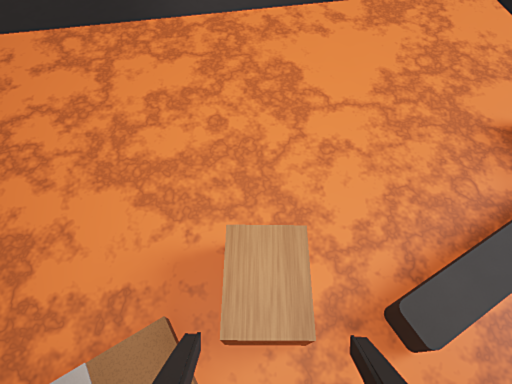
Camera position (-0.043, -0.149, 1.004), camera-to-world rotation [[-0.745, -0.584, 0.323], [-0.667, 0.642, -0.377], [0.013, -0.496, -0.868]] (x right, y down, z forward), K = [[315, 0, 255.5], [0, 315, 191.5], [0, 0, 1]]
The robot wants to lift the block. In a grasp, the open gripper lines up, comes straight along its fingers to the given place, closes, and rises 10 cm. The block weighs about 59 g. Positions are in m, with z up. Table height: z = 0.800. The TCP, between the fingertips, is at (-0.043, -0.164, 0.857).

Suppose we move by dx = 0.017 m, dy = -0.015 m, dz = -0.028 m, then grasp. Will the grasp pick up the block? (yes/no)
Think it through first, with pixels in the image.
Open fingertips: (207, 298) and (325, 301)
Their height above the table: 0.029 m
Way in: clear.
The fingers overlap it by 0.009 m from their tips.
Width at the pads: 0.047 m
Once gripped, the pads press on it head-on.
Weight: about 59 g
Center of mass: (265, 285)
The pads can hold that.
Answer: yes

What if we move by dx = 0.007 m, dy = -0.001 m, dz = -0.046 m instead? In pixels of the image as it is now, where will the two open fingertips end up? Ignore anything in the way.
(204, 337) and (317, 339)
